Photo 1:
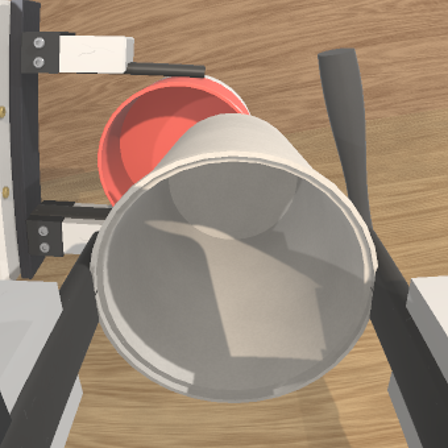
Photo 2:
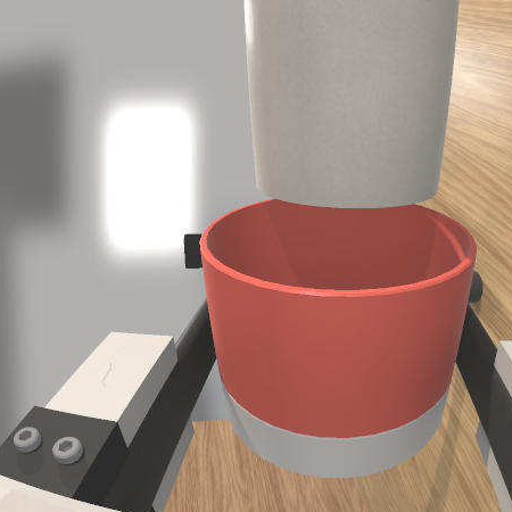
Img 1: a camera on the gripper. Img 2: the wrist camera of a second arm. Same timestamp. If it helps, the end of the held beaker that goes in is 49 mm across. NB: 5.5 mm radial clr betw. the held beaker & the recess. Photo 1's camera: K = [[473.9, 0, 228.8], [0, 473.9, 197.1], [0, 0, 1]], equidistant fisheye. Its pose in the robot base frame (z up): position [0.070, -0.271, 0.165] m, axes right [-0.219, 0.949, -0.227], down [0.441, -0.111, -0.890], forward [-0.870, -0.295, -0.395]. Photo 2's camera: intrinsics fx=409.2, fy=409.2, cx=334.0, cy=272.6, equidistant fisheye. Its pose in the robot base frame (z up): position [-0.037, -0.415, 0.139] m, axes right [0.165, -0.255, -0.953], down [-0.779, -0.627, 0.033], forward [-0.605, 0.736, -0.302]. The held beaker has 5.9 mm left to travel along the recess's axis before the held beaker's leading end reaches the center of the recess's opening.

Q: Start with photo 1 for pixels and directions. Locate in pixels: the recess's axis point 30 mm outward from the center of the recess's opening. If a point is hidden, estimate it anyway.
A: [167, 190]
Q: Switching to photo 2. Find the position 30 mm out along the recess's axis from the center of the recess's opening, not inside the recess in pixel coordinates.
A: [341, 95]
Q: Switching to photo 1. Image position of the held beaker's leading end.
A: [232, 179]
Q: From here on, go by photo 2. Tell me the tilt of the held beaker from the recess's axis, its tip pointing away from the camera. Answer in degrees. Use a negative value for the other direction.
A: 0
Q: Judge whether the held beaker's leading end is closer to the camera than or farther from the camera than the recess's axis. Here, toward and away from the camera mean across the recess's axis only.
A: Farther
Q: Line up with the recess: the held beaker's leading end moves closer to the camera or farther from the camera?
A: Closer
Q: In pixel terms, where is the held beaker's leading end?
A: [347, 182]
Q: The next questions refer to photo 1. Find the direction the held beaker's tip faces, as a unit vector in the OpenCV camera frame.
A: [0.00, -0.32, 0.95]
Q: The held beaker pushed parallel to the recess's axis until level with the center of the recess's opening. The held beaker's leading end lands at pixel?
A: [232, 174]
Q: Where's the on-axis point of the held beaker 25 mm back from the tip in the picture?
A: [233, 202]
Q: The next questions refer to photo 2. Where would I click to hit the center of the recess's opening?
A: [338, 228]
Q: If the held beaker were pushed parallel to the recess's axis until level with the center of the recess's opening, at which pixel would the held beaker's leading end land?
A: [346, 203]
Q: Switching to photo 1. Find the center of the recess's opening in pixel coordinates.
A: [177, 165]
